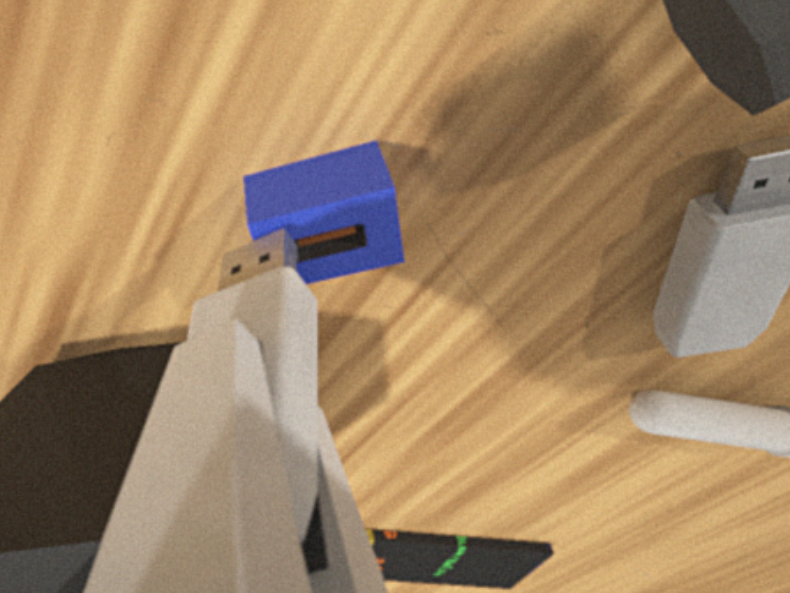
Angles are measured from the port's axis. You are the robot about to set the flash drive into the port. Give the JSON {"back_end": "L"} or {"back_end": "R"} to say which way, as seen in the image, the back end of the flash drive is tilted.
{"back_end": "L"}

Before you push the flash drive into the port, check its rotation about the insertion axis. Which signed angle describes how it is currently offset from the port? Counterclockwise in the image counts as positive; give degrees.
+17°

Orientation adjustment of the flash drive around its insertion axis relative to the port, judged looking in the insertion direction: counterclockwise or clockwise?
clockwise

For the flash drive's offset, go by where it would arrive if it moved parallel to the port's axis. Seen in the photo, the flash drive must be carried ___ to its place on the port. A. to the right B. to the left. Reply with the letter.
A

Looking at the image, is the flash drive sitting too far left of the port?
Yes

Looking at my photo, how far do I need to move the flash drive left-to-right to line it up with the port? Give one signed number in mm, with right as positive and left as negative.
+11.3 mm
